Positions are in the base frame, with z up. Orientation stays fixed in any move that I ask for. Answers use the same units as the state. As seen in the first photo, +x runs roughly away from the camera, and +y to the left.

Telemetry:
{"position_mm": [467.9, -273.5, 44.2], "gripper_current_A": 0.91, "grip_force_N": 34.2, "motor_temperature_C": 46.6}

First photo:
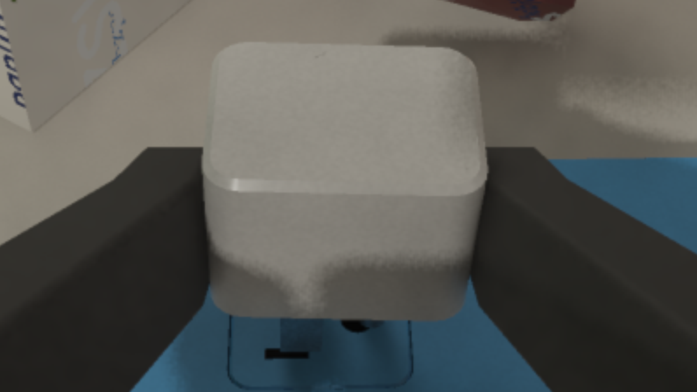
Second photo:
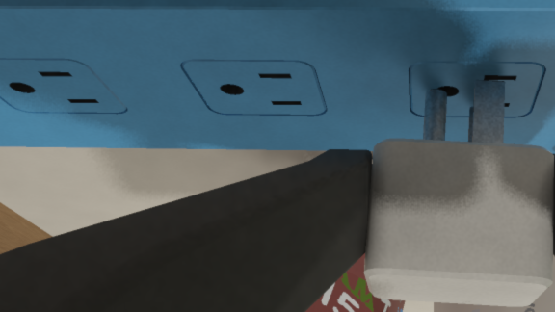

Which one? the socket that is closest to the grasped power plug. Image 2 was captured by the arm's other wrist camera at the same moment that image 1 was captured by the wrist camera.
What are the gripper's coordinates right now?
[467.9, -273.5, 44.2]

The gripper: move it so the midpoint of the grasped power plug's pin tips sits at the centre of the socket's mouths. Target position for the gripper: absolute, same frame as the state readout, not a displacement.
[467.7, -271.2, 43.8]
